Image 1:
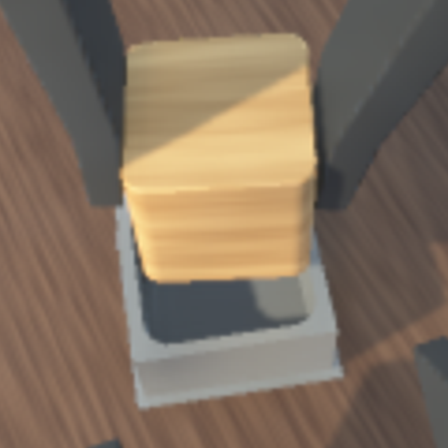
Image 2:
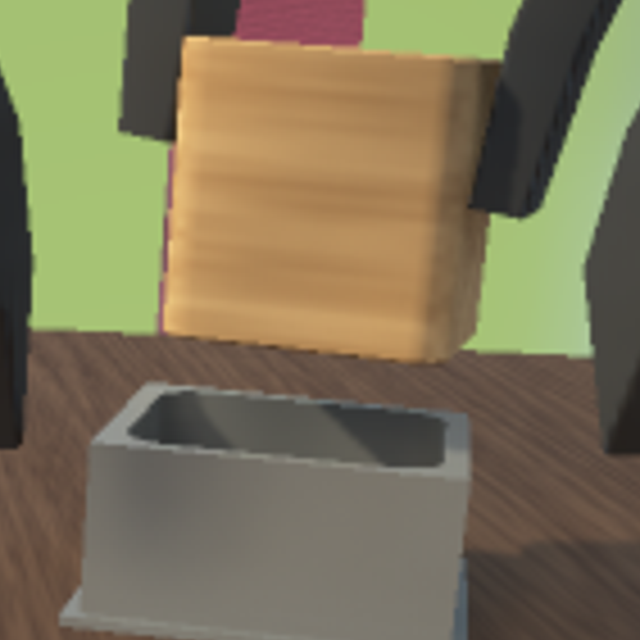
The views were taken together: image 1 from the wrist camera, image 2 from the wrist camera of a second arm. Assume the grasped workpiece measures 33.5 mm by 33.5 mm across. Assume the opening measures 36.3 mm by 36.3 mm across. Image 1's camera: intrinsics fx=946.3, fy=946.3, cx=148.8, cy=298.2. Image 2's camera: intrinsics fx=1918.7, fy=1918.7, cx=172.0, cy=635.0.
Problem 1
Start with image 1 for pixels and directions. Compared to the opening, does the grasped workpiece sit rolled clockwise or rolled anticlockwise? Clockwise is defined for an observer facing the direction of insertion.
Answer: Clockwise

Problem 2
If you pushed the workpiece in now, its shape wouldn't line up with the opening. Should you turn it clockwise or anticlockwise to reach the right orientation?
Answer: Turn it anticlockwise.

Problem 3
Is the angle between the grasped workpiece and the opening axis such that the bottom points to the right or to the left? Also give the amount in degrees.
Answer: 0°

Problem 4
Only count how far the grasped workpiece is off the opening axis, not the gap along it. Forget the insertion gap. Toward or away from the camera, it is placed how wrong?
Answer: Too far away from the camera

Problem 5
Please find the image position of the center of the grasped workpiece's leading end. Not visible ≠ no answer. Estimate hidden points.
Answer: [224, 209]

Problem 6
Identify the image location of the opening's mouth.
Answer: [219, 259]

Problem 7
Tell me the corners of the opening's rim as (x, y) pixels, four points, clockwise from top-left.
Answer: [127, 202], [287, 176], [321, 320], [146, 348]

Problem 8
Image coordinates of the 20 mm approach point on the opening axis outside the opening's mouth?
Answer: [214, 208]

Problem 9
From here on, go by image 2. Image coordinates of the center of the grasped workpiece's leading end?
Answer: [324, 334]

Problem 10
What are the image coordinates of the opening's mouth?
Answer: [293, 426]

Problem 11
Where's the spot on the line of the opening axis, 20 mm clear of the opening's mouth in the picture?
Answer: [309, 258]

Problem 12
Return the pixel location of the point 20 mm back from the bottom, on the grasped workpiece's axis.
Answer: [341, 164]

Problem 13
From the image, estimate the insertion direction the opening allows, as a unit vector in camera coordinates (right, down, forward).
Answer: [-0.07, 0.95, 0.29]

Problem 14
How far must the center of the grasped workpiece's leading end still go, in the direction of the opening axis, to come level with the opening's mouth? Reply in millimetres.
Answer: 10.6 mm

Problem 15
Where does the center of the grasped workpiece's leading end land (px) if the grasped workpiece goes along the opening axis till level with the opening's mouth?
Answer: [316, 420]

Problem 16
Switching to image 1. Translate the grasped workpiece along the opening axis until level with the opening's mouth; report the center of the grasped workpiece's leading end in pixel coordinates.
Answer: [226, 235]

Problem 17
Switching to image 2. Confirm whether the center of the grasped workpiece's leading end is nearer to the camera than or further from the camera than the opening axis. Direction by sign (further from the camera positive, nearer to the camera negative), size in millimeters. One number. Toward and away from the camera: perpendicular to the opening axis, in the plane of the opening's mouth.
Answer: 5.4

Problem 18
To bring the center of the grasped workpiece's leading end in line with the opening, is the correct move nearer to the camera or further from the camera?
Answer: Nearer

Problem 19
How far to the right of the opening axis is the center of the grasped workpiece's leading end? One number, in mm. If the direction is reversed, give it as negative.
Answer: 2.7

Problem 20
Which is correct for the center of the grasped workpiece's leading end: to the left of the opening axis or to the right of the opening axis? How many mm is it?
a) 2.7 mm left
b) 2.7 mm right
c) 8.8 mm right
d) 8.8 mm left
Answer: b
